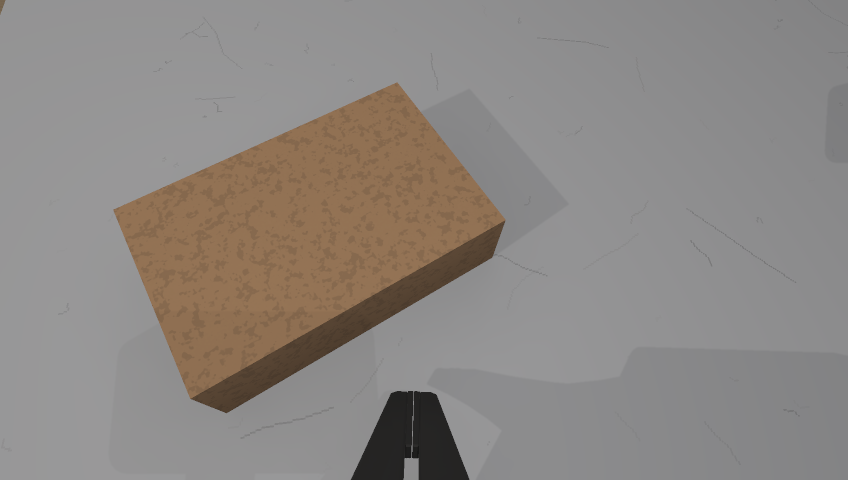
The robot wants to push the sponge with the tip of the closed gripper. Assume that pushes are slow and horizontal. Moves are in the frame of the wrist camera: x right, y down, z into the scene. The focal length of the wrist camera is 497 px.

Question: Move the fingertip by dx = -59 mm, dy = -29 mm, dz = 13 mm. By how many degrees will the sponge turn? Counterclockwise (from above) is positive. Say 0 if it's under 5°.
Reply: -26

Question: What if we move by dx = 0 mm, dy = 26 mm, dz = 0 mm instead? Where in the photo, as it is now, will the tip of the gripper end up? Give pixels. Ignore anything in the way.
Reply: (413, 477)
